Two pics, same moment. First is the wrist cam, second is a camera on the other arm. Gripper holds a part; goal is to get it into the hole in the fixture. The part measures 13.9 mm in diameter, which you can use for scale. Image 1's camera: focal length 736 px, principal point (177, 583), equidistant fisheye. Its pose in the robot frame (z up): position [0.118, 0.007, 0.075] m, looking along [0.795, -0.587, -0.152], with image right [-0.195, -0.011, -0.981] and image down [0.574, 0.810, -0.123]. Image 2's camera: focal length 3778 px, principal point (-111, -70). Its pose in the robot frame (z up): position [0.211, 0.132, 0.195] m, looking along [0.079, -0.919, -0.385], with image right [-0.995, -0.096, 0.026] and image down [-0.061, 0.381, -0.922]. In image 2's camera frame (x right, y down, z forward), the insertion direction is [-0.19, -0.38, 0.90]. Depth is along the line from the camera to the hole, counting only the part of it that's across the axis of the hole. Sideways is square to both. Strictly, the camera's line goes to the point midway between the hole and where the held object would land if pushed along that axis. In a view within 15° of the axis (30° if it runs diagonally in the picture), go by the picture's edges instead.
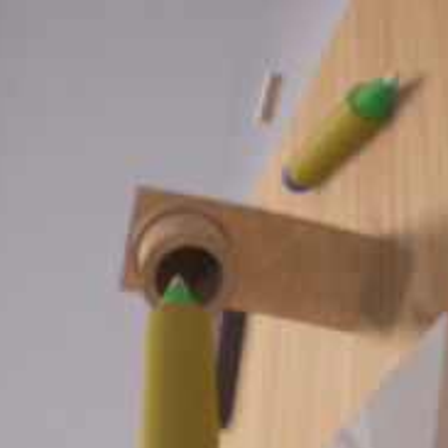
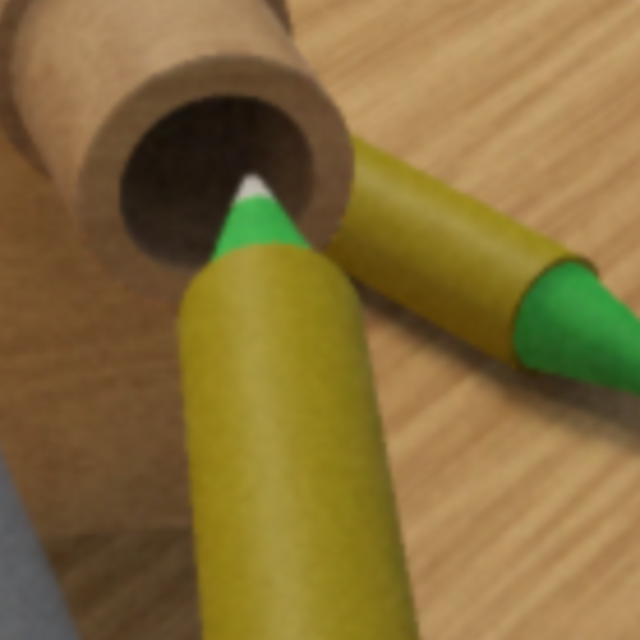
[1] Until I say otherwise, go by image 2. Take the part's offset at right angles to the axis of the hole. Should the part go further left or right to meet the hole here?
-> left
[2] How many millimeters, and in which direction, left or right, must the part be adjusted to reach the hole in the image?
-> 2.5 mm, left
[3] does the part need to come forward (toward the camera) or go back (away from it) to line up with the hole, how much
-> back, 2.2 mm
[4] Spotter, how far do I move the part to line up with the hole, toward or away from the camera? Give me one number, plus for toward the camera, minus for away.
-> -2.2 mm
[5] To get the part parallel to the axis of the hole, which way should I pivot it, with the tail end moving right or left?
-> Right
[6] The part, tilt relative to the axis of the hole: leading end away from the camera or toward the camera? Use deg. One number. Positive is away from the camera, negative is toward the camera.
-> 6.6
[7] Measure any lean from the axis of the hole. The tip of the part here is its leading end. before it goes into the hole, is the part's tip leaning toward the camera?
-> no
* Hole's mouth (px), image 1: (189, 278)
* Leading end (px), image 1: (177, 278)
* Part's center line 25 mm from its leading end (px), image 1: (177, 332)
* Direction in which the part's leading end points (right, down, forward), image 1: [0.00, -0.77, 0.64]
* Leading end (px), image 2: (252, 184)
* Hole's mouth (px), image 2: (217, 186)
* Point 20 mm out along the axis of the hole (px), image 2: (285, 300)
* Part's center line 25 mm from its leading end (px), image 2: (271, 333)
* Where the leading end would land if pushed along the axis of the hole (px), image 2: (231, 150)
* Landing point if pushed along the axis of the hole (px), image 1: (176, 272)
